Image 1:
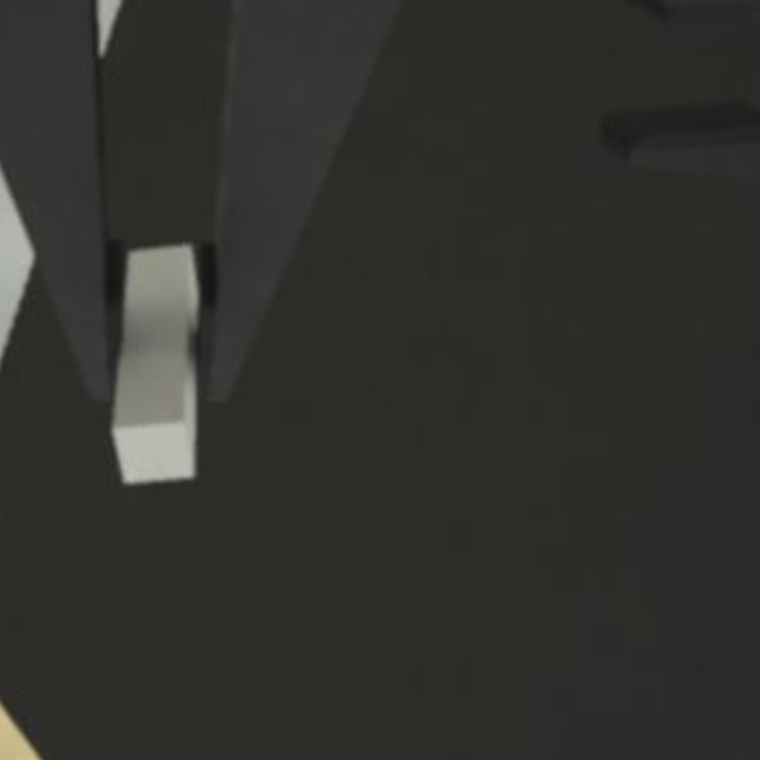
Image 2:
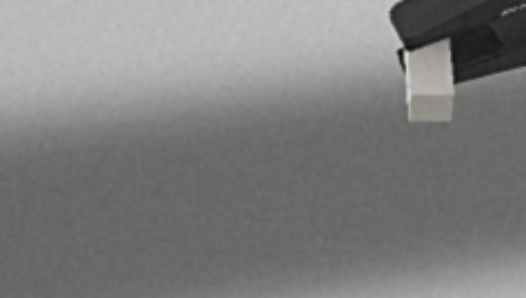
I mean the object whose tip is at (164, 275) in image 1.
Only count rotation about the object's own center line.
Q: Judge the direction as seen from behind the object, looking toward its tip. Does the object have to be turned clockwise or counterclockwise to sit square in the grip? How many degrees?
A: 9.2° clockwise
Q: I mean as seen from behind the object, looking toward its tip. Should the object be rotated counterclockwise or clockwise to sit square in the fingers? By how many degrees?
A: 9.2° clockwise
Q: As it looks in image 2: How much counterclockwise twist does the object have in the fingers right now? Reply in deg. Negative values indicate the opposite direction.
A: -9.2
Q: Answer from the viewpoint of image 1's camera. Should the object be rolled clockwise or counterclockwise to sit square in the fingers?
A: Clockwise
